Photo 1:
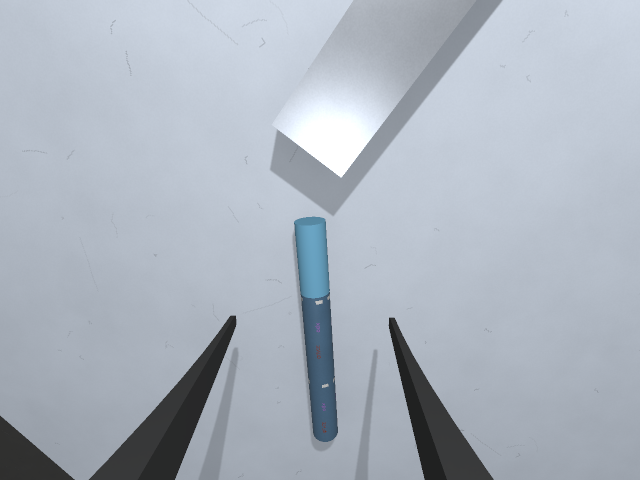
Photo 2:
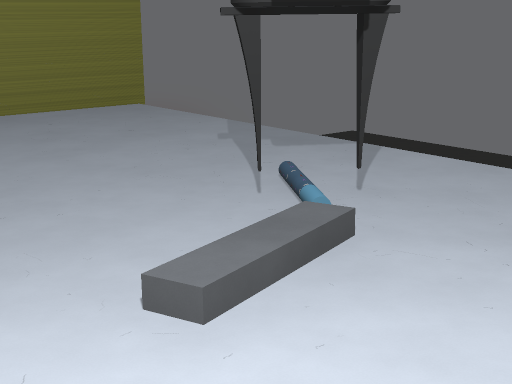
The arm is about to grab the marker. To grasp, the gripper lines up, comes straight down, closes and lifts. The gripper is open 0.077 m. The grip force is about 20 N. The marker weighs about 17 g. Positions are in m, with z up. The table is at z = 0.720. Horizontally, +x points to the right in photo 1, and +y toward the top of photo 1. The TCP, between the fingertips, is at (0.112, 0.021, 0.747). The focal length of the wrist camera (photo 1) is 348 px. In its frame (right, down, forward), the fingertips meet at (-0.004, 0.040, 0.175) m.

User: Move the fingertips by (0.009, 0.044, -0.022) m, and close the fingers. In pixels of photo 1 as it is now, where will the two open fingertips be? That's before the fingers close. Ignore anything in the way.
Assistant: (257, 224) and (405, 225)

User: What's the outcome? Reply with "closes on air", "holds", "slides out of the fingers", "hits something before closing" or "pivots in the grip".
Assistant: holds
